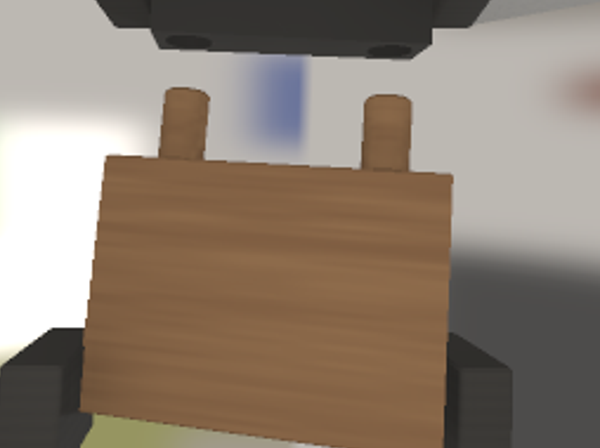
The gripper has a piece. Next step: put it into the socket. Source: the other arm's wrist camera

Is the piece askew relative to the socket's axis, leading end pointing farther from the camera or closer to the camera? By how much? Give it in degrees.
Farther, 3°
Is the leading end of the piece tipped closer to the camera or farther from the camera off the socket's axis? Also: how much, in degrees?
Farther, 3°
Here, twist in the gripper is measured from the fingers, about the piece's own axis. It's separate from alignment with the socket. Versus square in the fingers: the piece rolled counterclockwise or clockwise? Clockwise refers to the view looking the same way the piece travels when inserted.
Counterclockwise
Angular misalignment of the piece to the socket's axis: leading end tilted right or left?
Right
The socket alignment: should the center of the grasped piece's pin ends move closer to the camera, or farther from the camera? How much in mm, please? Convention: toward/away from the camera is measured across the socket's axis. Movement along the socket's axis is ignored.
Farther, 0.7 mm
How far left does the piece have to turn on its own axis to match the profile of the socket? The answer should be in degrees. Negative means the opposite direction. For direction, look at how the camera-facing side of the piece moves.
-16
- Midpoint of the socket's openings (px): (291, 46)
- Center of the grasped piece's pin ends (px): (285, 95)
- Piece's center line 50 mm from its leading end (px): (261, 395)
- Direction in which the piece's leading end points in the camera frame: [0.07, -0.99, 0.13]
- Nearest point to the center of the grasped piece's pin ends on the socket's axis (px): (290, 96)
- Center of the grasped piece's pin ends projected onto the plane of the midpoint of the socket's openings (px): (285, 45)
